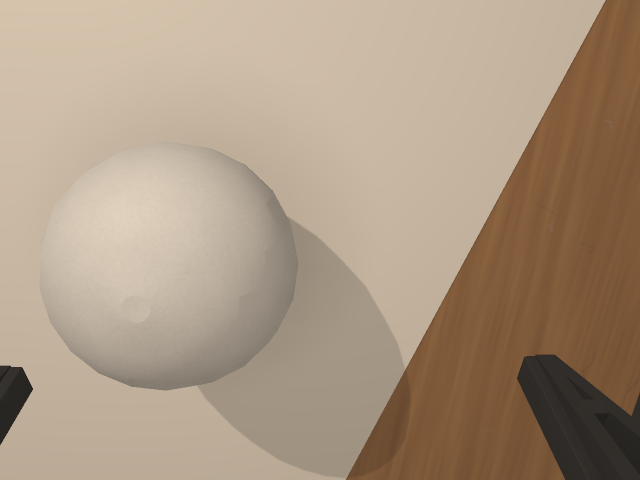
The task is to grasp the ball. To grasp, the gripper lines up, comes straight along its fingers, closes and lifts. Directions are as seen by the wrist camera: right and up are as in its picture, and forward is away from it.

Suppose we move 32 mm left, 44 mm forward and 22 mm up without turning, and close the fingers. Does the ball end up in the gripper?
Yes.

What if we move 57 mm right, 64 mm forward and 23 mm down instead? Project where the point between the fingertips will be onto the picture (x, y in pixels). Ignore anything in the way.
[462, 386]

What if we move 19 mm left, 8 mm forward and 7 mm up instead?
[192, 327]

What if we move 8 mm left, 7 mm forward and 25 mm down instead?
[245, 475]

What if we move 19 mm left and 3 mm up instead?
[184, 355]

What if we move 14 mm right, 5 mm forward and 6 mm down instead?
[347, 391]

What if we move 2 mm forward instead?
[278, 369]

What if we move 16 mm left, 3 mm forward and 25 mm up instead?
[205, 245]
